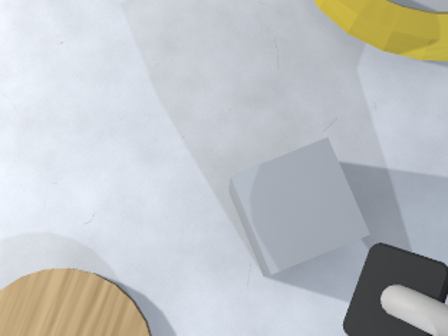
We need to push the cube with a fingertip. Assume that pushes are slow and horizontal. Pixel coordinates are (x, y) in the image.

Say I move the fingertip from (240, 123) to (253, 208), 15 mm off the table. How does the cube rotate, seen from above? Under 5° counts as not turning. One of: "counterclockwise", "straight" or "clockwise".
counterclockwise
